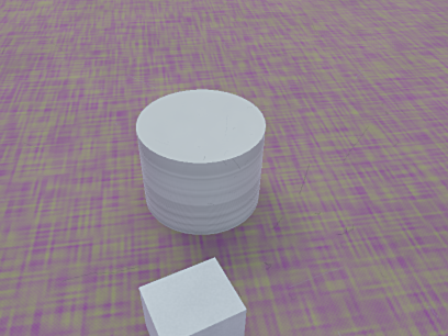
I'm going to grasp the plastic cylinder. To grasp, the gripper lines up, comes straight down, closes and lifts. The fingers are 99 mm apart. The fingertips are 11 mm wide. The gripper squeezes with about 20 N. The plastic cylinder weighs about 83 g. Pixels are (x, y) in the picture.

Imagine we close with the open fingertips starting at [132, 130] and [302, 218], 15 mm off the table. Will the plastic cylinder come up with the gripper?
Yes
